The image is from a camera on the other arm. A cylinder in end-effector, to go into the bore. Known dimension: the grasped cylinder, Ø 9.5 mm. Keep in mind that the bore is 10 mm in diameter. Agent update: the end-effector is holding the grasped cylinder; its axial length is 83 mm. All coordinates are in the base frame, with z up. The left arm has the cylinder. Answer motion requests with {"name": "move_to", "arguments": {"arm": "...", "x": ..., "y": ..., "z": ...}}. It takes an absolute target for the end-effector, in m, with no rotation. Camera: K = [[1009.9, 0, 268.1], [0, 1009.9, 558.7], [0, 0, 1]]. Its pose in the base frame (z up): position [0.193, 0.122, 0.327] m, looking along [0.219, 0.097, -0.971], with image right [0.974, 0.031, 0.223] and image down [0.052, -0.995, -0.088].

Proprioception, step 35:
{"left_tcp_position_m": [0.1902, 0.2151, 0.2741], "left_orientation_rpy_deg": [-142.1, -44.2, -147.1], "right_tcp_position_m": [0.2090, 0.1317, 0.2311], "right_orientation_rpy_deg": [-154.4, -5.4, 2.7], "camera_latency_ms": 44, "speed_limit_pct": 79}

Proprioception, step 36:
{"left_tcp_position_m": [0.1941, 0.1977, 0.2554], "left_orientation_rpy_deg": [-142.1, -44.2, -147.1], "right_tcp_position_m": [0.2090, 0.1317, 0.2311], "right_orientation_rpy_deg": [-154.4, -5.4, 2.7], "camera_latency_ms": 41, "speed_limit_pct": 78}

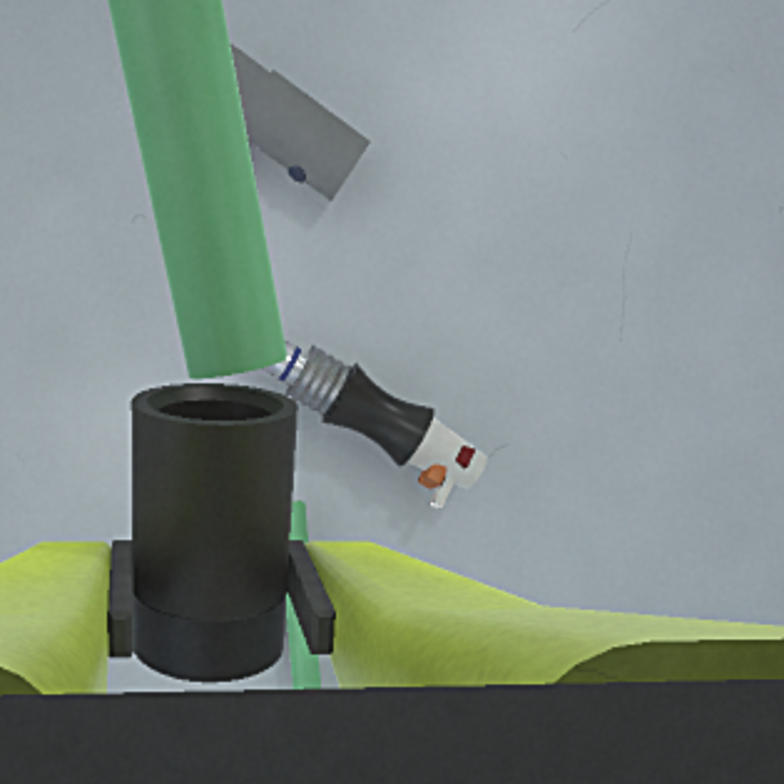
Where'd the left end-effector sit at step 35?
[0.1902, 0.2151, 0.2741]
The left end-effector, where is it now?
[0.1941, 0.1977, 0.2554]
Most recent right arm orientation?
[-154.4, -5.4, 2.7]
